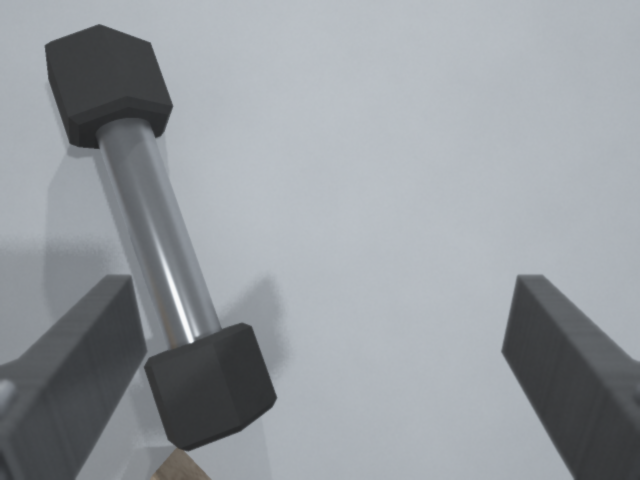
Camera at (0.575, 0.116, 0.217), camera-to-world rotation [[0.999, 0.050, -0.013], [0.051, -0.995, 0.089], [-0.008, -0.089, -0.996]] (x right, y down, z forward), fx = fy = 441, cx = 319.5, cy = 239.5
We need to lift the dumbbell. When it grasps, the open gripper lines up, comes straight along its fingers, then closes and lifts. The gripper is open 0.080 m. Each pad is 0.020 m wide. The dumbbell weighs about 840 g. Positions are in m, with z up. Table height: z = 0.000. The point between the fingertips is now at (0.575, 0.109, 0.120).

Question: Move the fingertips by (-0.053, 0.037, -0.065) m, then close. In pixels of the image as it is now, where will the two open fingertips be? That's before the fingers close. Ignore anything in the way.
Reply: (79, 193) and (293, 192)

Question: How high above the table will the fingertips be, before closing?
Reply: 0.055 m

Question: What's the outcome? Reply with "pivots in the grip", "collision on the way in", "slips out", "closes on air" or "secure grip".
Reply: closes on air

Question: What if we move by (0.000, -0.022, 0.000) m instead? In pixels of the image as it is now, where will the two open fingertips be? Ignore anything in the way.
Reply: (131, 417) and (507, 417)

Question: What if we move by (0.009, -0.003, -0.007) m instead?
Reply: (187, 328) and (533, 328)
